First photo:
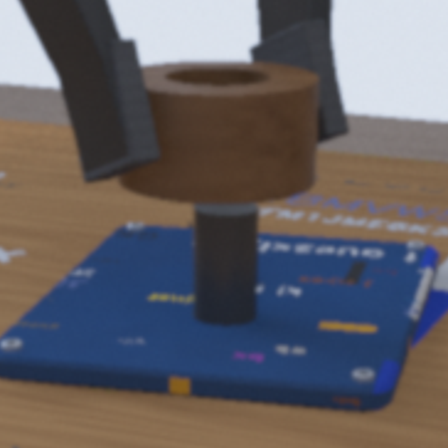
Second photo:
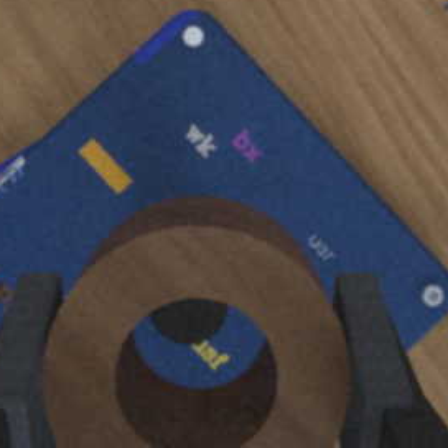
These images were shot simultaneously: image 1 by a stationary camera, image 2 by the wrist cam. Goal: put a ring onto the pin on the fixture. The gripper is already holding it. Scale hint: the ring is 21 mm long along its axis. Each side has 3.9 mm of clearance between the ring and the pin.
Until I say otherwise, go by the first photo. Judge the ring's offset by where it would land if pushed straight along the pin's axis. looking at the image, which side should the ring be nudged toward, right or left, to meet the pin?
right
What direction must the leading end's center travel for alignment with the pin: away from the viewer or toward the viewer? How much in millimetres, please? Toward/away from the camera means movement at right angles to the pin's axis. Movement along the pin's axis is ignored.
1 mm away
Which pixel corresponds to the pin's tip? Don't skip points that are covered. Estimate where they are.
(226, 207)
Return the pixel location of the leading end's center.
(216, 180)
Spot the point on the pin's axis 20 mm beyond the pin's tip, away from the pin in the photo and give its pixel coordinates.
(227, 108)
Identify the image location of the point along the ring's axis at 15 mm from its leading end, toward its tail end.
(217, 106)
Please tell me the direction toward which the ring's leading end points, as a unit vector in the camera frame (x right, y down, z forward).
[0.00, 0.96, 0.27]
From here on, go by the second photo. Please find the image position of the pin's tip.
(187, 304)
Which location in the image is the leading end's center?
(199, 321)
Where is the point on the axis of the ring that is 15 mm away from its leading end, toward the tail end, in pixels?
(197, 360)
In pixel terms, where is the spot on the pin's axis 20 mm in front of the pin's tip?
(182, 353)
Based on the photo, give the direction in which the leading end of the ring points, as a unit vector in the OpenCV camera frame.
[0.00, -0.01, 1.00]
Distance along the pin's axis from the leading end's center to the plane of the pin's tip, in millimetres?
5 mm
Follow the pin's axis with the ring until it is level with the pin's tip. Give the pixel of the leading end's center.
(200, 309)
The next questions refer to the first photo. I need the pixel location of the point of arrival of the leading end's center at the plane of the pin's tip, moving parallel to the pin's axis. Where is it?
(215, 207)
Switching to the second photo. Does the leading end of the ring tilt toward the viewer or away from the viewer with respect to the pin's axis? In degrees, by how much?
0 degrees
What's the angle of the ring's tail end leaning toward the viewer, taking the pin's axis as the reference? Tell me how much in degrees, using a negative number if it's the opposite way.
0
